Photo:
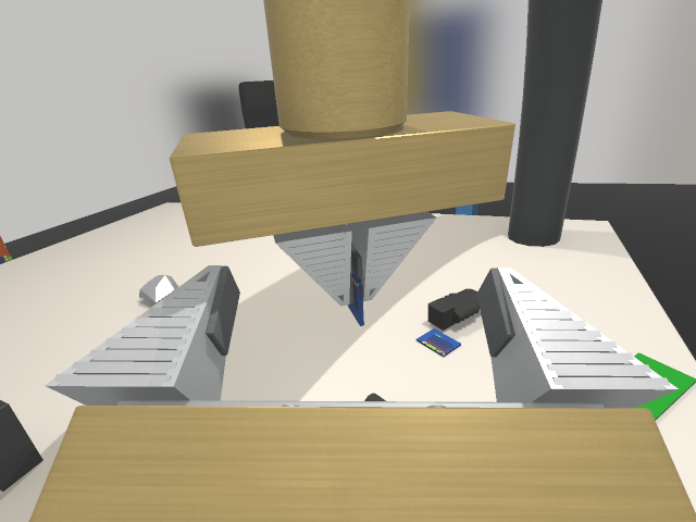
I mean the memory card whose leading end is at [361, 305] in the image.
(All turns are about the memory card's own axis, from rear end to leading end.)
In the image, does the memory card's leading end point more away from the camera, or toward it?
toward
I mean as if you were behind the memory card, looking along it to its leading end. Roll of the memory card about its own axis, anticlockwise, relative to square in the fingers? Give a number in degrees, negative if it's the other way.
0
